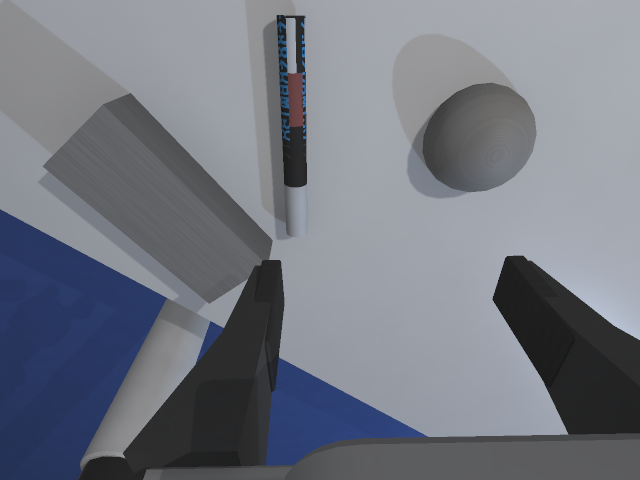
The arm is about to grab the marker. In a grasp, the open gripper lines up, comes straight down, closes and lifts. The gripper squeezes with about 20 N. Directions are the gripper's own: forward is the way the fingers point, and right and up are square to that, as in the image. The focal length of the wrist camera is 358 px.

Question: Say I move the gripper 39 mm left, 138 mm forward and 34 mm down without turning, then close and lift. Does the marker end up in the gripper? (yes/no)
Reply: no

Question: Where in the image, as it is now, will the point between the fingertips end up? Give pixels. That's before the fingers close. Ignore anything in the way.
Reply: (290, 192)

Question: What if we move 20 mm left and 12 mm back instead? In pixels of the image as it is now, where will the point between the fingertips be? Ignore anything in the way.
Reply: (322, 309)

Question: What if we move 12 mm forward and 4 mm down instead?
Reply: (382, 265)
